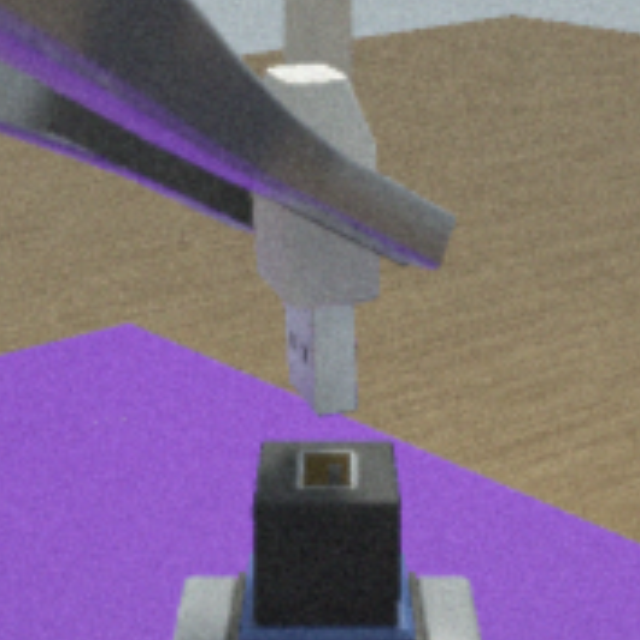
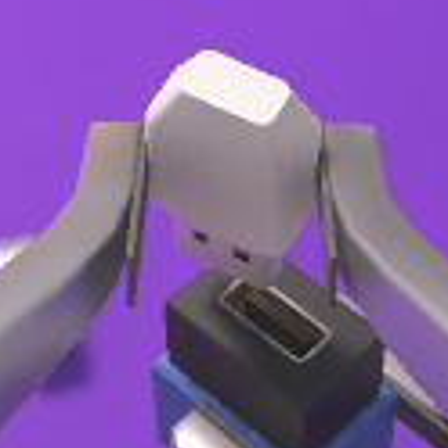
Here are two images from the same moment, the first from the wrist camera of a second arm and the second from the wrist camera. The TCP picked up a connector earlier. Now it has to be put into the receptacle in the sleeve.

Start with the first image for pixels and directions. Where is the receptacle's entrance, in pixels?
(327, 469)

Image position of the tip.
(322, 396)

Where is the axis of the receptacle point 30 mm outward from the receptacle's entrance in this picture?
(327, 173)

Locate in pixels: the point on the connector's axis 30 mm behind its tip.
(307, 105)

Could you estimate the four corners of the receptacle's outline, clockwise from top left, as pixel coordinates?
(303, 452), (350, 452), (351, 488), (302, 488)

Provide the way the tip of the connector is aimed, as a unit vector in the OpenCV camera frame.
[0.05, 0.89, 0.45]

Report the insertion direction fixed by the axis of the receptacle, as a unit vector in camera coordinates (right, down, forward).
[0.00, 0.93, 0.37]

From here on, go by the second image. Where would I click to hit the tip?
(229, 257)

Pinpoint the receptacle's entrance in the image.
(274, 316)

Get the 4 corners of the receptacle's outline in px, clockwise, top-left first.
(221, 299), (249, 274), (328, 334), (300, 360)

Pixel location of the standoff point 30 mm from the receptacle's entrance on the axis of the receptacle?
(277, 153)

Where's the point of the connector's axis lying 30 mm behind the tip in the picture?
(233, 105)

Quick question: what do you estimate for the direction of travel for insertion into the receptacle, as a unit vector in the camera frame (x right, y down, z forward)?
[0.02, 0.66, 0.75]

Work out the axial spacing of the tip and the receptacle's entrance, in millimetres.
6.0 mm

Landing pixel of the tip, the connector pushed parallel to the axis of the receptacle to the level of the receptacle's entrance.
(230, 287)

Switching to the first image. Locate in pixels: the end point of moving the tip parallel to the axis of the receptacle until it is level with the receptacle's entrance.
(322, 451)

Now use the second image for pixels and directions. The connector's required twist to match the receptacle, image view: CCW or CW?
CW

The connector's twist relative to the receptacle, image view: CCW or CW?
CCW

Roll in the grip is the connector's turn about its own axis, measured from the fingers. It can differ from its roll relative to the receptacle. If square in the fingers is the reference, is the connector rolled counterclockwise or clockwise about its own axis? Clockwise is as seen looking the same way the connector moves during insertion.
clockwise

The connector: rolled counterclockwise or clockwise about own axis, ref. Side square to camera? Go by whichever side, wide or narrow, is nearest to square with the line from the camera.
clockwise

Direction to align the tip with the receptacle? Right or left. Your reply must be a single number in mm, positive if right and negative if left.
5.2

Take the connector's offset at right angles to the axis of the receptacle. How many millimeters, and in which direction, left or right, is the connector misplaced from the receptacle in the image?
5.2 mm, left

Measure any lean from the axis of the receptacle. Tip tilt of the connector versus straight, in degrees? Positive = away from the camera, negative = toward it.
+5°

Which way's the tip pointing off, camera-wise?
Away from the camera.

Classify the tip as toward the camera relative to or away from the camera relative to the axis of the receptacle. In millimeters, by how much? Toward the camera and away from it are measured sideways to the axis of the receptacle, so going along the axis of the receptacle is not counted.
away, 4.3 mm

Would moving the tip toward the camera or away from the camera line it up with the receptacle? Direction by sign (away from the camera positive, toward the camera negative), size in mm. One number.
-4.3
